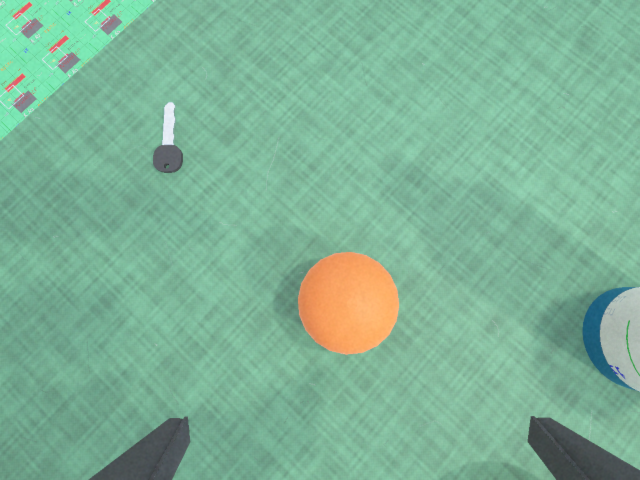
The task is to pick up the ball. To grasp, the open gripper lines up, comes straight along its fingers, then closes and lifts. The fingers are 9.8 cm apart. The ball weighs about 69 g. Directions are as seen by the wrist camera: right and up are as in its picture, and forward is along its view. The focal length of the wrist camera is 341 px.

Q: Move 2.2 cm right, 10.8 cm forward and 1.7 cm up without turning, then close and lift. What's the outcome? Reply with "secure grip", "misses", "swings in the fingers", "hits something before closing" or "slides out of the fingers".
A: secure grip

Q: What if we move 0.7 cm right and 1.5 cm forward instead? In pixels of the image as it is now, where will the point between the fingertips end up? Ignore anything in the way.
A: (373, 403)

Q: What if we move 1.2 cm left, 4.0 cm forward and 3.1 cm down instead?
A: (317, 449)
